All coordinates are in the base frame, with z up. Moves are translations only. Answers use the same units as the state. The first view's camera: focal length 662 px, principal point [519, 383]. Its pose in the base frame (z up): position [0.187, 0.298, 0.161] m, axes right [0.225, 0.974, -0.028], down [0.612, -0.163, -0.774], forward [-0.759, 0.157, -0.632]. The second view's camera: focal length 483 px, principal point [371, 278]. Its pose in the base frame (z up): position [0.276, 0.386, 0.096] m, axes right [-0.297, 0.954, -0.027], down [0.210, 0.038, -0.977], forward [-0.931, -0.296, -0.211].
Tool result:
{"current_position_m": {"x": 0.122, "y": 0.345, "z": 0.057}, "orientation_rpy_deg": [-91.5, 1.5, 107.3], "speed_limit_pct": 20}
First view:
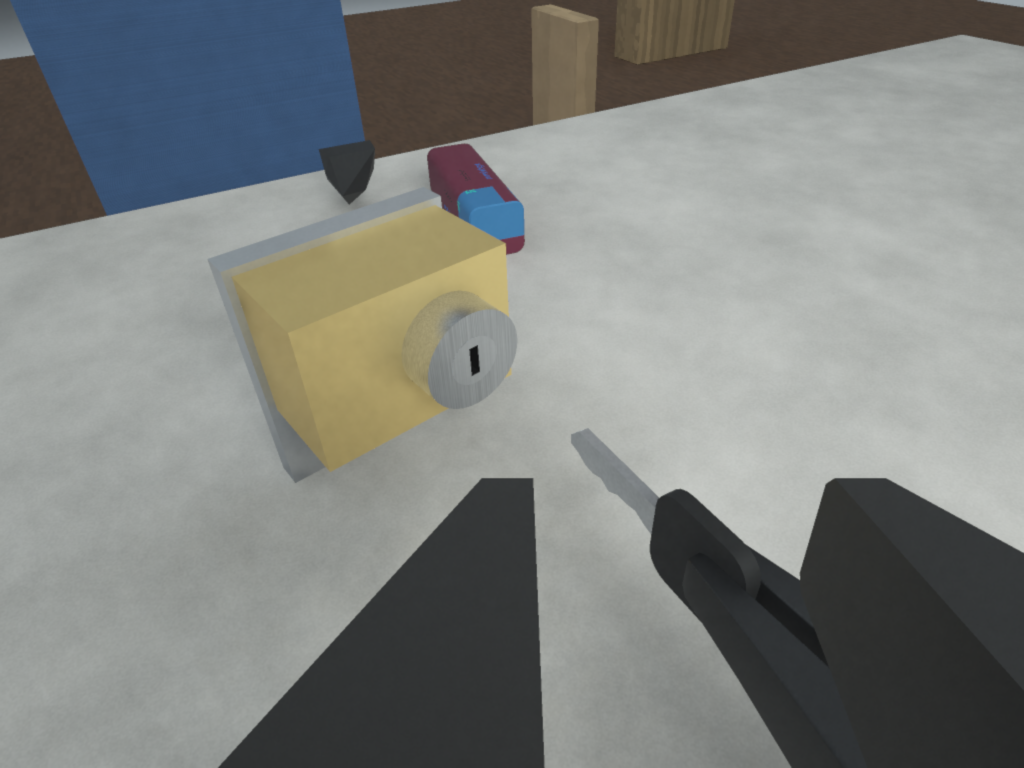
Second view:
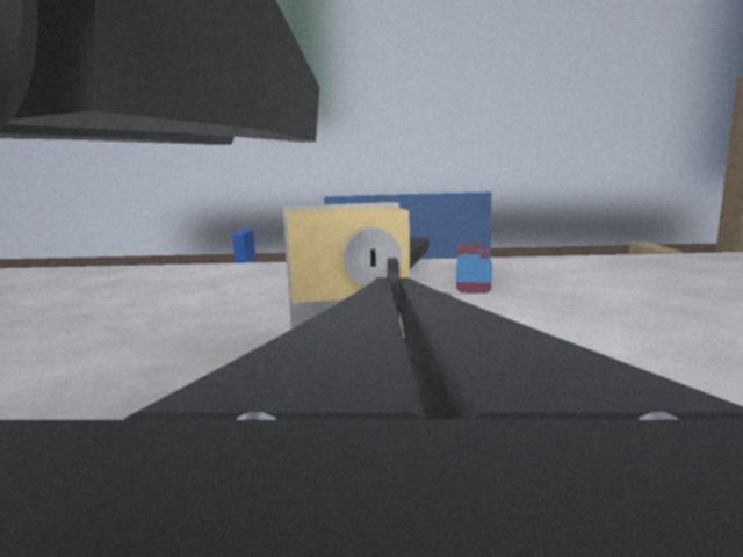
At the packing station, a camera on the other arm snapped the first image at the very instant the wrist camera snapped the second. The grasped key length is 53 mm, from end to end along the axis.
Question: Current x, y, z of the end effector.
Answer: {"x": 0.122, "y": 0.345, "z": 0.057}

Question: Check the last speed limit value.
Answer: 20%
